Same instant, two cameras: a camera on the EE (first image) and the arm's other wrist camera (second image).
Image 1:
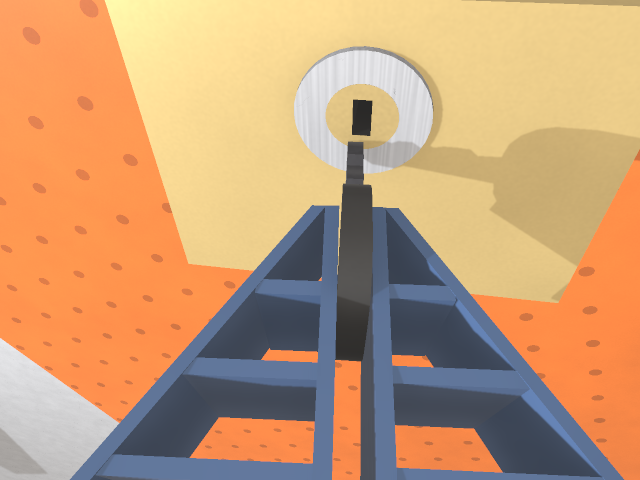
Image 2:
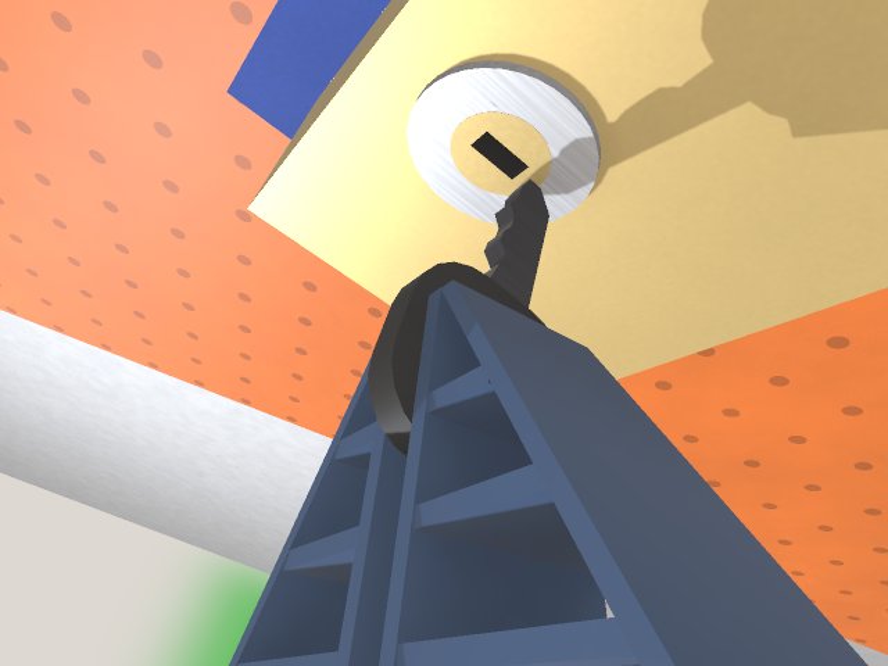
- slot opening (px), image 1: (361, 118)
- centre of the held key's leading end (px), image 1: (355, 146)
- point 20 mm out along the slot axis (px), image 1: (347, 196)
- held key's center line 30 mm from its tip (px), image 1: (351, 279)
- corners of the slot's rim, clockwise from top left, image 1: (353, 99), (372, 100), (370, 135), (351, 134)
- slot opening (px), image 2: (499, 155)
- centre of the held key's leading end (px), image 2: (527, 189)
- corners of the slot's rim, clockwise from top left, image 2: (470, 145), (486, 130), (529, 166), (512, 179)
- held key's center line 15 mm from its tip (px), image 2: (504, 277)
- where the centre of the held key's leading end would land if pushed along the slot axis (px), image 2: (528, 187)
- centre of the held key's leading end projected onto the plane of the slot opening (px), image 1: (355, 145)

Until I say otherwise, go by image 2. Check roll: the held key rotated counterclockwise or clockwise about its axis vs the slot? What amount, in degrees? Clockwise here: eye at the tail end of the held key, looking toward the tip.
clockwise, 2°

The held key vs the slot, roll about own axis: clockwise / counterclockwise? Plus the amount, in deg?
clockwise, 2°

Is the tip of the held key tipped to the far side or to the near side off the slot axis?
far side

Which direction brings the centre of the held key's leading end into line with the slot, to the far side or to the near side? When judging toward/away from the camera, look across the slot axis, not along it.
near side

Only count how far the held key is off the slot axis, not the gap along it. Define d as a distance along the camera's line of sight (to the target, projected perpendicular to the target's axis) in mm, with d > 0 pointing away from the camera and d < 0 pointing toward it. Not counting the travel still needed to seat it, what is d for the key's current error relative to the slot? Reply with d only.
3.3

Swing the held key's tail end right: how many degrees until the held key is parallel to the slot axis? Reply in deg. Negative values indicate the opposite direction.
-2

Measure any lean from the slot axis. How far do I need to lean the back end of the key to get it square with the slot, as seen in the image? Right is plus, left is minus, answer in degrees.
-2°

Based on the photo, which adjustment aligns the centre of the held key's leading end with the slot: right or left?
left

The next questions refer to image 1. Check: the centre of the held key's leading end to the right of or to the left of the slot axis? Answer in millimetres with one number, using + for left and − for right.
0.3

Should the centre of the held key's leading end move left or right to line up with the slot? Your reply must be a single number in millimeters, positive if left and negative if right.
-0.3

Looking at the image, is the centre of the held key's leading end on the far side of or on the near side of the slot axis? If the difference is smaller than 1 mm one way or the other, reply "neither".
far side
